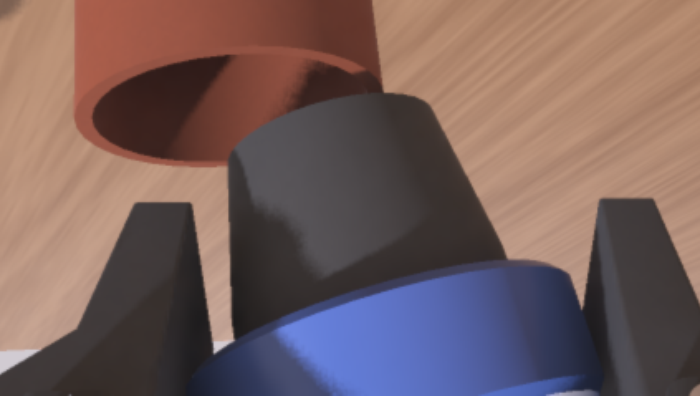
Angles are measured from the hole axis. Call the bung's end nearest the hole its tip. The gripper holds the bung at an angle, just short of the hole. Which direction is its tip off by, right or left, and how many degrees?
Left, 8 degrees
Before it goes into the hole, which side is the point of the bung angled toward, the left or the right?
It's angled toward the left.
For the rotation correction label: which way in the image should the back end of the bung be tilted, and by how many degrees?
Left, 8°
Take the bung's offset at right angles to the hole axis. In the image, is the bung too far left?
No
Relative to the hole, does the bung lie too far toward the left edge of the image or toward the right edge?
It lies too far toward the right edge.
